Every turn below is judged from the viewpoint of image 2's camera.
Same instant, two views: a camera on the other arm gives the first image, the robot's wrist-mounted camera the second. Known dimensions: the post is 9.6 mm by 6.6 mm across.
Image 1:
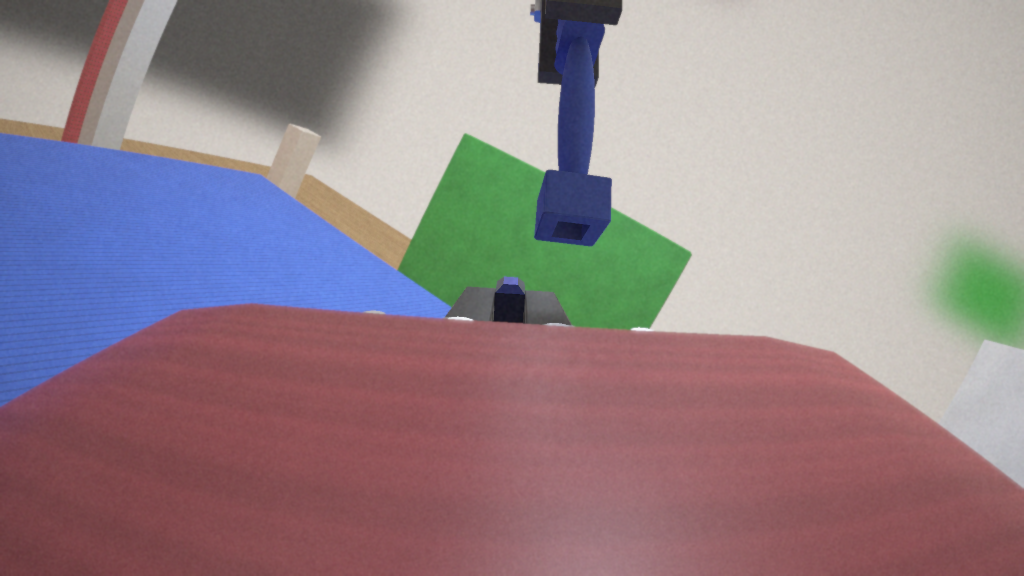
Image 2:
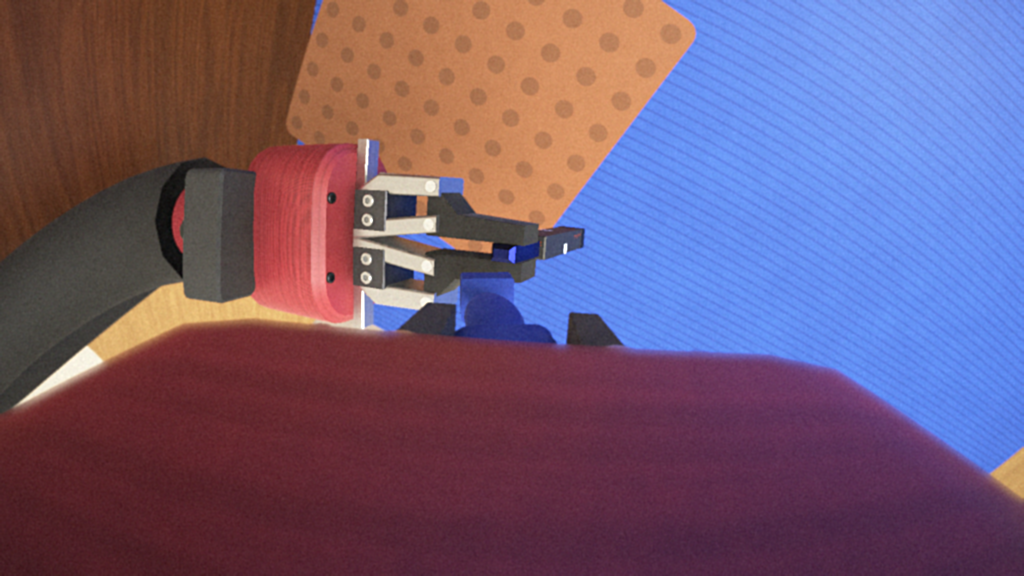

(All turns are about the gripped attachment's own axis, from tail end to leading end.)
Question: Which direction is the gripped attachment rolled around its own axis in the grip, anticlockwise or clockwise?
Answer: Anticlockwise
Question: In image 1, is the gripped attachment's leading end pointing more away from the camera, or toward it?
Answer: Toward
